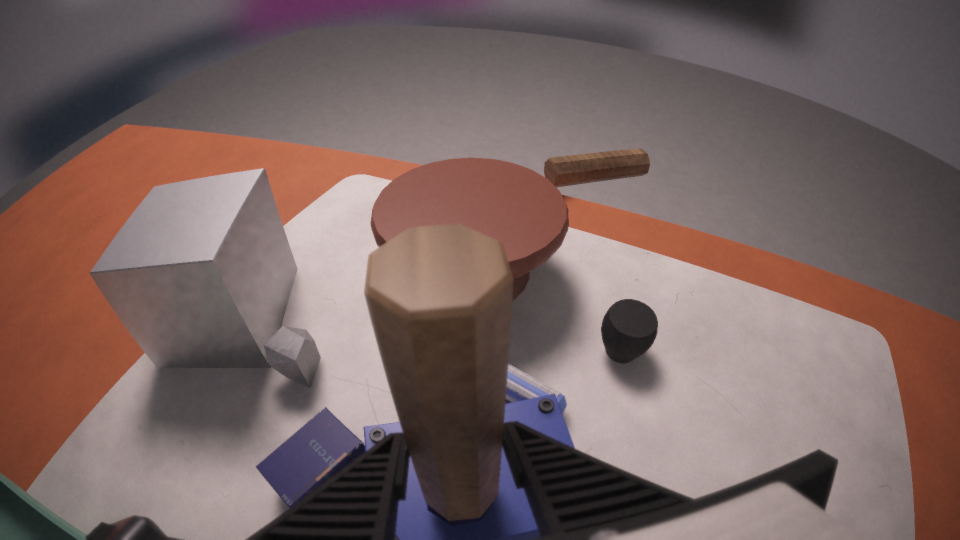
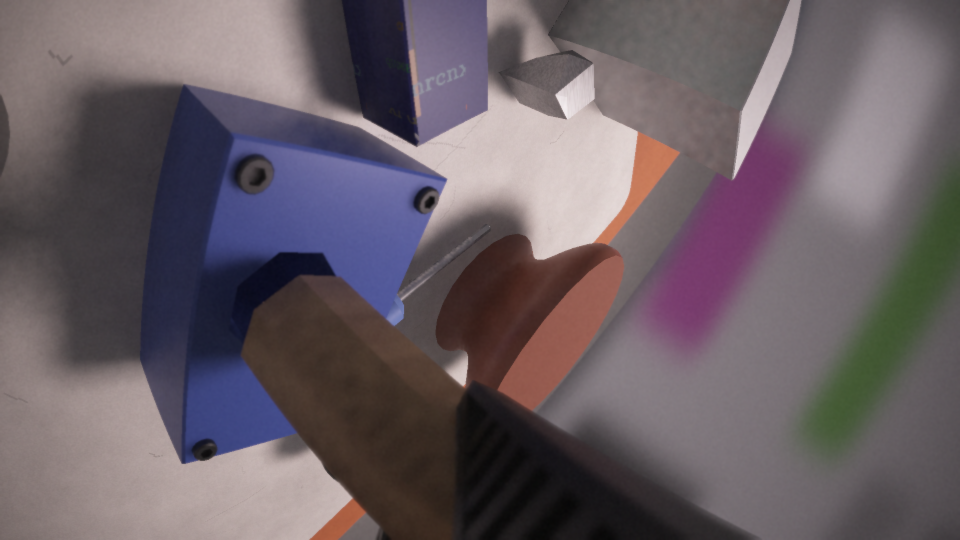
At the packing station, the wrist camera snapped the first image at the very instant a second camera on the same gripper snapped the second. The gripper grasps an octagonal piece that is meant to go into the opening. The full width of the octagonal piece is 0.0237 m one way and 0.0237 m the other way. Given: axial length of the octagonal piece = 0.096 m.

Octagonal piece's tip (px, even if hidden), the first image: (460, 487)
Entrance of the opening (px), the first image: (459, 491)
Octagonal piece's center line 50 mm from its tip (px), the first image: (451, 411)
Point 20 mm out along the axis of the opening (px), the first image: (456, 471)
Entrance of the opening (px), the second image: (286, 304)
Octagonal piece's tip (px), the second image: (297, 326)
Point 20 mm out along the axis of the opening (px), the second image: (340, 370)
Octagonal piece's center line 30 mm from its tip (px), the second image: (401, 437)
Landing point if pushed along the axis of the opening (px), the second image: (282, 307)
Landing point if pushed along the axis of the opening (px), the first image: (461, 493)
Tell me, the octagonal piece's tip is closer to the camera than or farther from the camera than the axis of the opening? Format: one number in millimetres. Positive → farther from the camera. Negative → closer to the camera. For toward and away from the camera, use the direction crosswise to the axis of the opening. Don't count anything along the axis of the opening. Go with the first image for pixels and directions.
-1
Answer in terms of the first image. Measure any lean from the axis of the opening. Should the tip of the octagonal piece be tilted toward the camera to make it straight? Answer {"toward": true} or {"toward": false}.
{"toward": false}
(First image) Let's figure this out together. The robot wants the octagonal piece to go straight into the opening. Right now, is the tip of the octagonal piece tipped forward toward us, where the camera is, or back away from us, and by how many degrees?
Forward toward us, 3 degrees.
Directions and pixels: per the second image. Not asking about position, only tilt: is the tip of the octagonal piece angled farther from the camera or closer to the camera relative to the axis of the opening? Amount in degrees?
Closer, 2 degrees
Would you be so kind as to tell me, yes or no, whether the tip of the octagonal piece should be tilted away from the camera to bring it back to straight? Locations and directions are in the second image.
Yes
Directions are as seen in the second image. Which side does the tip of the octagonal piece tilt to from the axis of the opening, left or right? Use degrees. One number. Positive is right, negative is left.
-2
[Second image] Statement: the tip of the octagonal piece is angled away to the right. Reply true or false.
false
